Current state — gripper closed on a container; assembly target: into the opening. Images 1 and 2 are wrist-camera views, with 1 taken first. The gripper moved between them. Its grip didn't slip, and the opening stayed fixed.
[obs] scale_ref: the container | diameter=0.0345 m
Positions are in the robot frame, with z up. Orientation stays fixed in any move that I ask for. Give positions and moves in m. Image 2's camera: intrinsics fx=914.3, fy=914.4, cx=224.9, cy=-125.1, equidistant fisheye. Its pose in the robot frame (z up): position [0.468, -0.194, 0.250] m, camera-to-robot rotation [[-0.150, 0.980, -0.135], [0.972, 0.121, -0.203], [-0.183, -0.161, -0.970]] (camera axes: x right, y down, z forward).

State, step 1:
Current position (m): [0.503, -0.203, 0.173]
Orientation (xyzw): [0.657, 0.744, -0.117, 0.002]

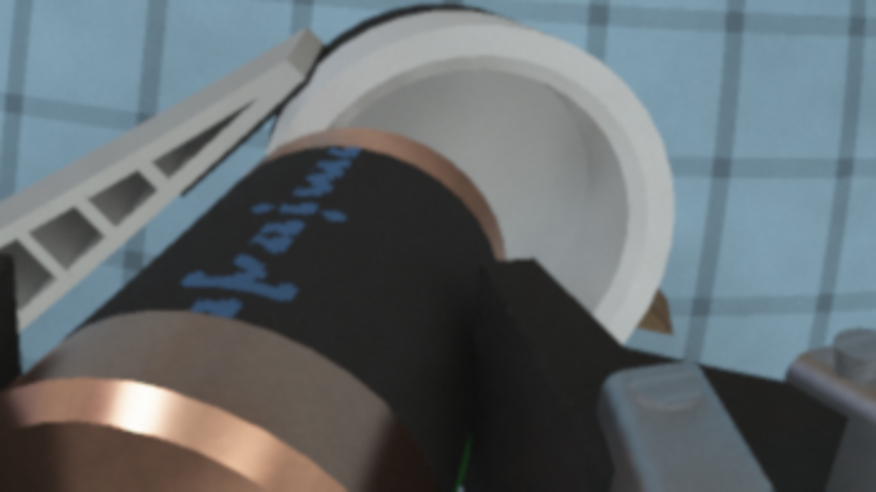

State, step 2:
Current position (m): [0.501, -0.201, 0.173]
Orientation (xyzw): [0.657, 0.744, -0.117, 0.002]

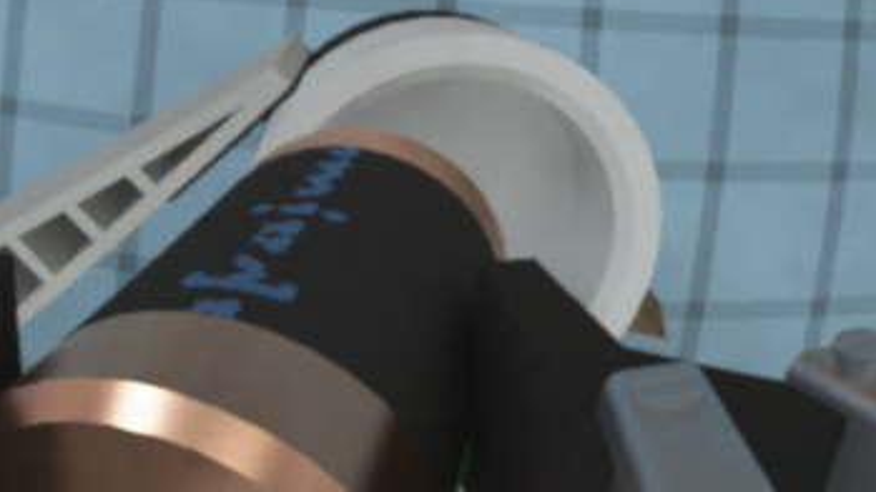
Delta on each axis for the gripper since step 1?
[-0.002, 0.002, 0.000]
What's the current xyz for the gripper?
[0.501, -0.201, 0.173]
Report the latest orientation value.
[0.657, 0.744, -0.117, 0.002]
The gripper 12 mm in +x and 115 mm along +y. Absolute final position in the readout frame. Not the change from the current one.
[0.513, -0.086, 0.173]
